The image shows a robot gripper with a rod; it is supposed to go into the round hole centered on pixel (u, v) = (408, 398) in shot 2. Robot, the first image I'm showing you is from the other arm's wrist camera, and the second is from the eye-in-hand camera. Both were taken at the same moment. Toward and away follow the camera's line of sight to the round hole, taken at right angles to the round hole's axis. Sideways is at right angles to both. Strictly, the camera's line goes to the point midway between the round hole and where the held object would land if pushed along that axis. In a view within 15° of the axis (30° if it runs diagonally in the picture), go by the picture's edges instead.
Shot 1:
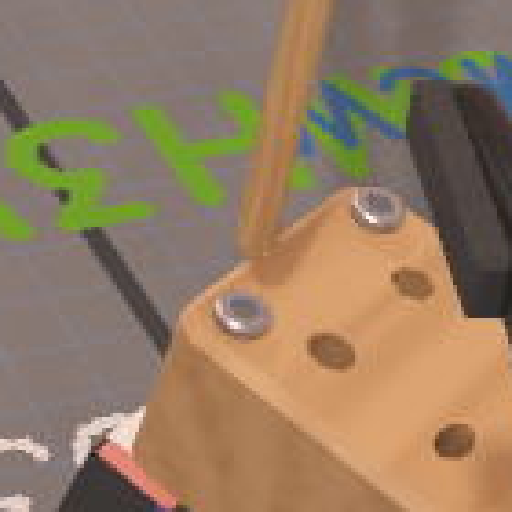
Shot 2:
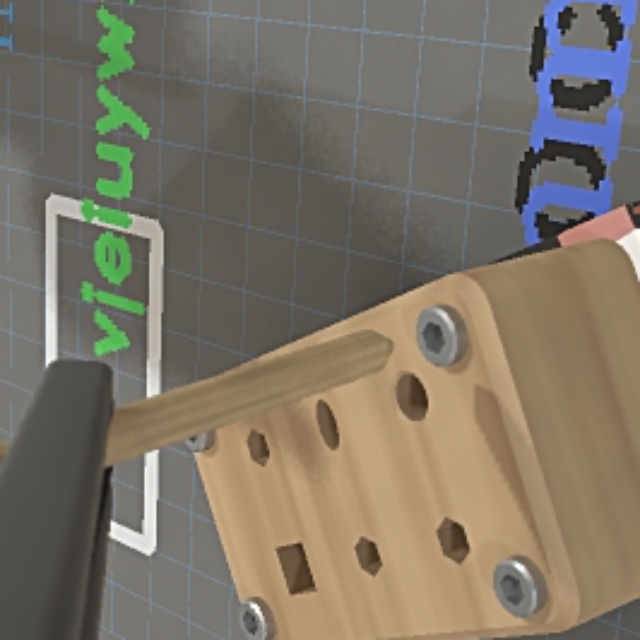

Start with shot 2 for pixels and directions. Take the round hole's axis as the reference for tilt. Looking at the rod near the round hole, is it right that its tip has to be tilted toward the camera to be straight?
Yes

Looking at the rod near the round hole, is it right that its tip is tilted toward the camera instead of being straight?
No

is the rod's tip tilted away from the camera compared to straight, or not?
yes

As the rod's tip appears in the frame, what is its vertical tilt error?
Tip tilted up

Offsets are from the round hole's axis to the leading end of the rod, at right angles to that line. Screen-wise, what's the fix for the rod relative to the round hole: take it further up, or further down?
Take it further down on the screen.

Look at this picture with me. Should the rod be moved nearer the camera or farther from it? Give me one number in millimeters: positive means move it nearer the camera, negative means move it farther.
-9.9 mm

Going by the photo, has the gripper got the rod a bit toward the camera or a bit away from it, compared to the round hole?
A bit toward the camera, 9.9 mm.
